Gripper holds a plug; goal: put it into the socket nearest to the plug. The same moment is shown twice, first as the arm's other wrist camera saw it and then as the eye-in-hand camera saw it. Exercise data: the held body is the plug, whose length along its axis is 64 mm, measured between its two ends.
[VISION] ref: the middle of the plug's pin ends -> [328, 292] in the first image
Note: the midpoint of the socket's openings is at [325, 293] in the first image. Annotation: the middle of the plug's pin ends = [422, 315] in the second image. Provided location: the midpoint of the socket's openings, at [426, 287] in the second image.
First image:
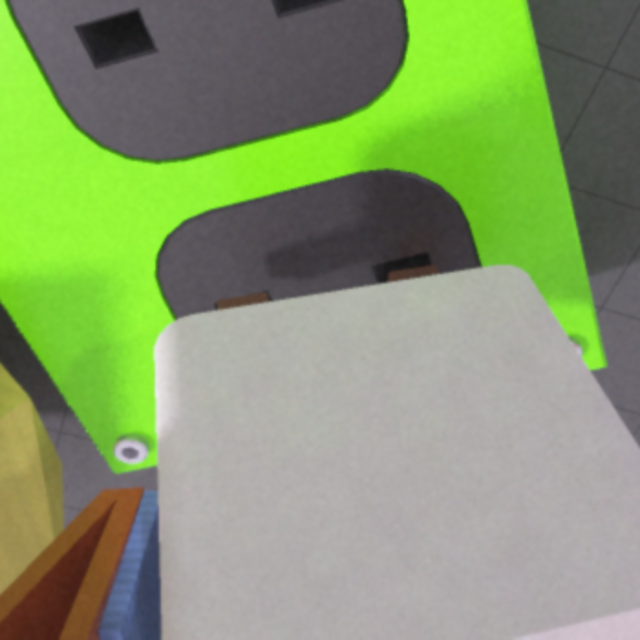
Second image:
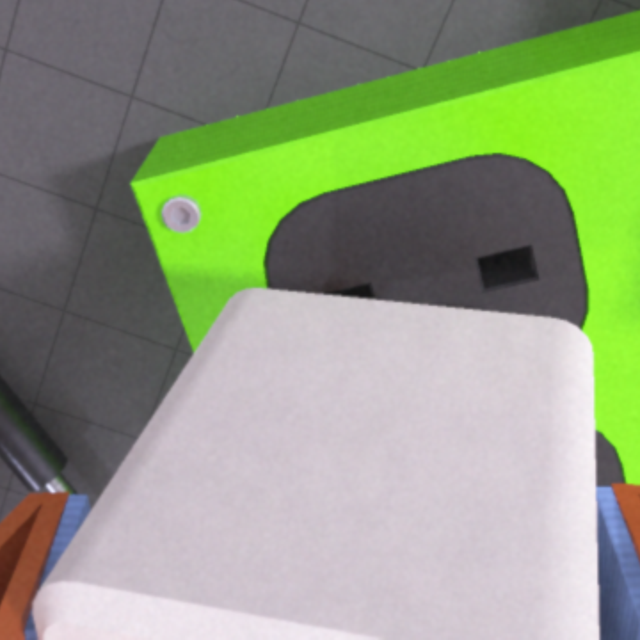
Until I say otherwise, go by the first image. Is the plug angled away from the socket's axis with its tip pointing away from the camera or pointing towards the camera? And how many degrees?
5 deg away

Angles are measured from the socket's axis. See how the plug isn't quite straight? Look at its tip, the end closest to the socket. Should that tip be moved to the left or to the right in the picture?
Right

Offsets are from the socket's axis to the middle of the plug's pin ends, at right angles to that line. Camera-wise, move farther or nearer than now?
Farther

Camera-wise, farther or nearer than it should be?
Nearer

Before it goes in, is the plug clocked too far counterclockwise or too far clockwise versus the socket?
clockwise

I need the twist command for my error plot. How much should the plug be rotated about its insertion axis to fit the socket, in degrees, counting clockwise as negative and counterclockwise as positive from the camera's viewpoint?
14°
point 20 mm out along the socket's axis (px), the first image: [317, 401]
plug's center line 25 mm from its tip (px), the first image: [368, 422]
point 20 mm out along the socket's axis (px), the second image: [439, 364]
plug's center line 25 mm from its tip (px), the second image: [389, 433]
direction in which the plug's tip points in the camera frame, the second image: [0.24, -0.42, 0.87]
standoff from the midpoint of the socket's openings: 3 mm
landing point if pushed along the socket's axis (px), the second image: [421, 304]
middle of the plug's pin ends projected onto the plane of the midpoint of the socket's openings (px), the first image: [329, 277]
